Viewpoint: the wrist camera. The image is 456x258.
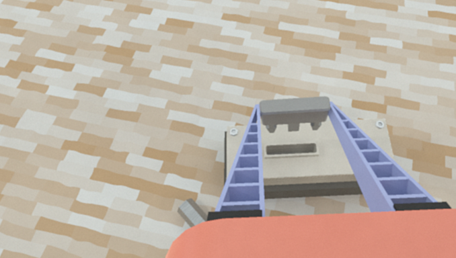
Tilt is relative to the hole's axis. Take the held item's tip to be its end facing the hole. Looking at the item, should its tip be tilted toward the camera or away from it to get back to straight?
toward

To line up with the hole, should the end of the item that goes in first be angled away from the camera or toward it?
toward

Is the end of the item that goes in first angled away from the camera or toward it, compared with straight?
away

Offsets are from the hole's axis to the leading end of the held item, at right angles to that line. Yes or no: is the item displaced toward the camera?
No

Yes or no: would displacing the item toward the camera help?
Yes
